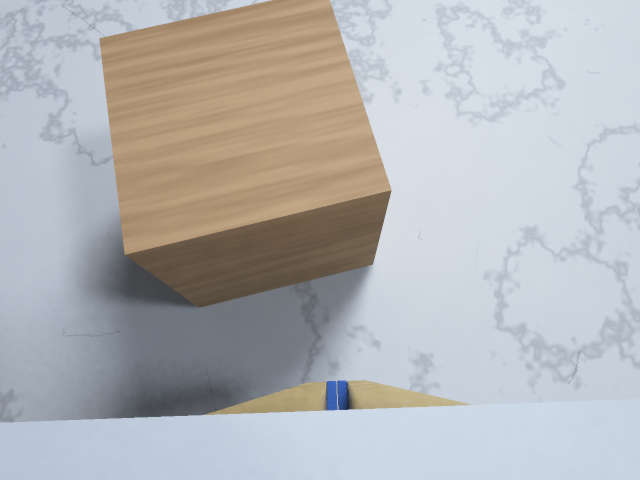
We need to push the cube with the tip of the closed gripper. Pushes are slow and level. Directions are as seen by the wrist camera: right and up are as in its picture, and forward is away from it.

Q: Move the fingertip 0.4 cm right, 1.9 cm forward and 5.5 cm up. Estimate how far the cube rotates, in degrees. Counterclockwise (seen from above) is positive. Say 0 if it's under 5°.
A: 23
